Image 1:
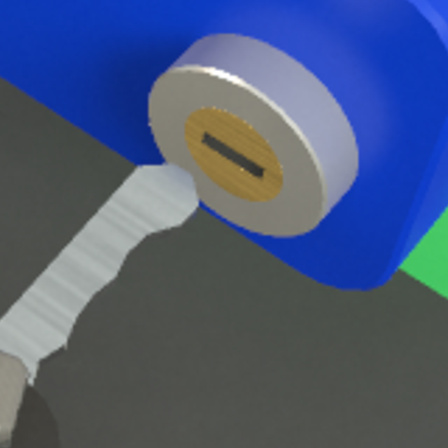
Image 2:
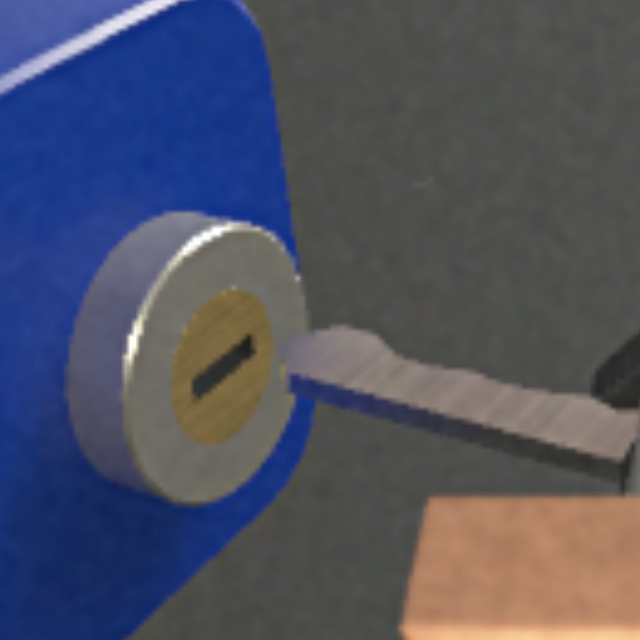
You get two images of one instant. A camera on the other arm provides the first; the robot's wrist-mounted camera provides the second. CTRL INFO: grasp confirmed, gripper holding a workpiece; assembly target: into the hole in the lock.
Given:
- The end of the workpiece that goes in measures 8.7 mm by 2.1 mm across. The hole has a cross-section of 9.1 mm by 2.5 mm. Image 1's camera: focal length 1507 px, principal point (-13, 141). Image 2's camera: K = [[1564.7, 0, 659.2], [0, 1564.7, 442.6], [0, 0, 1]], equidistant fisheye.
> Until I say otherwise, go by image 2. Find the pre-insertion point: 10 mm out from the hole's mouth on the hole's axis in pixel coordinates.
(308, 390)
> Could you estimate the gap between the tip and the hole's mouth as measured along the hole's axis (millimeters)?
9.7 mm
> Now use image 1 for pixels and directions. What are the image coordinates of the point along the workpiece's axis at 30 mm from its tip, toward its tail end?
(28, 348)
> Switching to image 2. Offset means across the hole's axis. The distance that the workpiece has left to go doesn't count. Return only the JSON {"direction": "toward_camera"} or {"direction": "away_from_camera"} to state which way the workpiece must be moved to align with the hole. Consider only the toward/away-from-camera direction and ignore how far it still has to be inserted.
{"direction": "away_from_camera"}
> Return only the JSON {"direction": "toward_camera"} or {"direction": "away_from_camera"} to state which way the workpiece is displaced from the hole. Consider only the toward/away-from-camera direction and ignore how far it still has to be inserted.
{"direction": "toward_camera"}
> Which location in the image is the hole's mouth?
(223, 367)
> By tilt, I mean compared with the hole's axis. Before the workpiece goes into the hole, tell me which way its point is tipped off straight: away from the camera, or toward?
Toward
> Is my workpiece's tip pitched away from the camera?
No.
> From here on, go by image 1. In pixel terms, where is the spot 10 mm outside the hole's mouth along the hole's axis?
(185, 205)
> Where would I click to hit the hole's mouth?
(232, 155)
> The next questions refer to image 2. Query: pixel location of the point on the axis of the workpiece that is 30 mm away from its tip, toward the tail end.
(598, 432)
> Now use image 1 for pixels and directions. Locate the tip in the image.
(182, 174)
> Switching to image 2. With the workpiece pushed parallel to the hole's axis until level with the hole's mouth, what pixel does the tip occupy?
(205, 329)
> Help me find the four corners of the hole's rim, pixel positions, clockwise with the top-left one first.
(190, 380), (251, 332), (255, 354), (195, 403)
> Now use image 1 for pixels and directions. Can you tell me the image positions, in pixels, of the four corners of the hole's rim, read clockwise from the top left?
(204, 130), (264, 168), (261, 180), (201, 142)
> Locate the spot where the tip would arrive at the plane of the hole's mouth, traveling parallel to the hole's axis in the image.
(228, 125)
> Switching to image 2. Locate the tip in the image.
(289, 351)
